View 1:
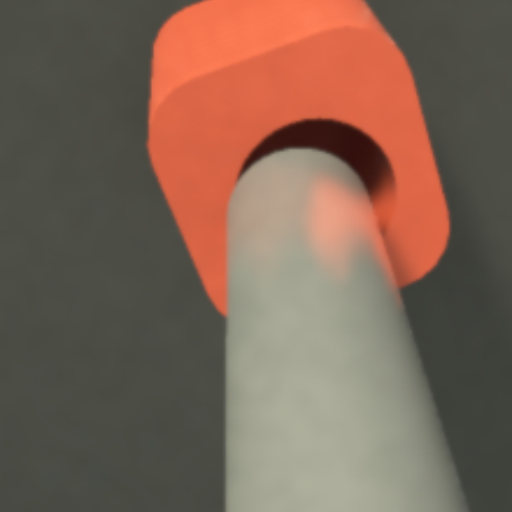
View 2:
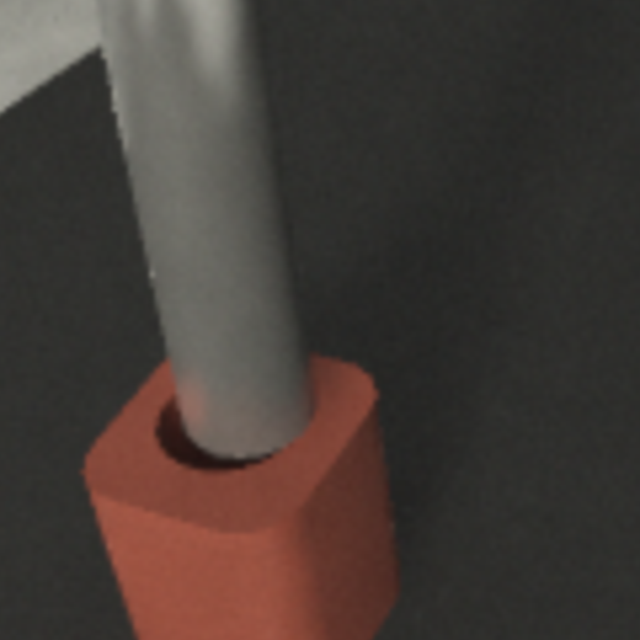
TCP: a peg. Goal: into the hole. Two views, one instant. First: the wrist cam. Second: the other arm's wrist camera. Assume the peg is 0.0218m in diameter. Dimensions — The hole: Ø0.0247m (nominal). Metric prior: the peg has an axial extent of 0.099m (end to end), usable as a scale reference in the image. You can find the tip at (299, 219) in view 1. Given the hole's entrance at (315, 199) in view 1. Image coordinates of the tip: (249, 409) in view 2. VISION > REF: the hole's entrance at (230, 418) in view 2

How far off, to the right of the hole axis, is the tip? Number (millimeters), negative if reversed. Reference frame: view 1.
-3.2
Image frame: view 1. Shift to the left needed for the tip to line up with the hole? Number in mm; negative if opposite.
-3.2
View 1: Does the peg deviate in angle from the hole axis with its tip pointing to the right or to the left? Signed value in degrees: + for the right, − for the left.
2
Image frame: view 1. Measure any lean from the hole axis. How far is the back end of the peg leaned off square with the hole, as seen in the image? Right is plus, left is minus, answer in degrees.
-2°
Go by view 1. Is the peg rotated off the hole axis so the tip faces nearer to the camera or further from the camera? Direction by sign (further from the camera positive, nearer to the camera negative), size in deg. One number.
2
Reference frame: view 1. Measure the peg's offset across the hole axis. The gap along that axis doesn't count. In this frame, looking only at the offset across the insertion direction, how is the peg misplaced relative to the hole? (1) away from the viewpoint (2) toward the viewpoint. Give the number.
1
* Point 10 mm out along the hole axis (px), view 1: (324, 225)
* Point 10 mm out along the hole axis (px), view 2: (219, 371)
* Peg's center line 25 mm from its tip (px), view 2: (227, 288)
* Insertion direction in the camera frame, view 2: [0.02, 0.69, 0.72]
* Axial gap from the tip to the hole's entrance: 1.8 mm
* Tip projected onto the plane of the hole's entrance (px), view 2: (251, 417)
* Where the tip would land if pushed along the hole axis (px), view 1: (298, 215)
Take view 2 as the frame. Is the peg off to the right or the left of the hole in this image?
The right
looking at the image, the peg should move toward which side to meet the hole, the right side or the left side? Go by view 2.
the left side
